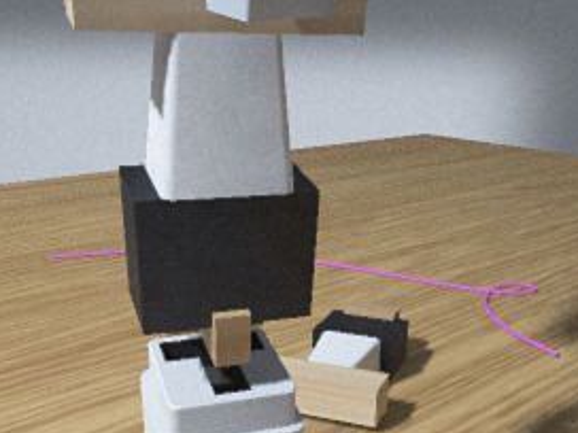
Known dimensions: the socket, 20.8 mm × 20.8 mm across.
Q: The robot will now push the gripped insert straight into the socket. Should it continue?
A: Yes. It's lined up and straight, so slide it straight in.
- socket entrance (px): [220, 363]
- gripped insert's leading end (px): [219, 338]
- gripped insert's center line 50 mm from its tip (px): [218, 66]
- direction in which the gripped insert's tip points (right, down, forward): [-0.08, 0.81, 0.58]
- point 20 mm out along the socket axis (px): [219, 273]
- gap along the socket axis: 5.8 mm
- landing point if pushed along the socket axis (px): [219, 363]
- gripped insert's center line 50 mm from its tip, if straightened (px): [218, 67]
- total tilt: 0 deg
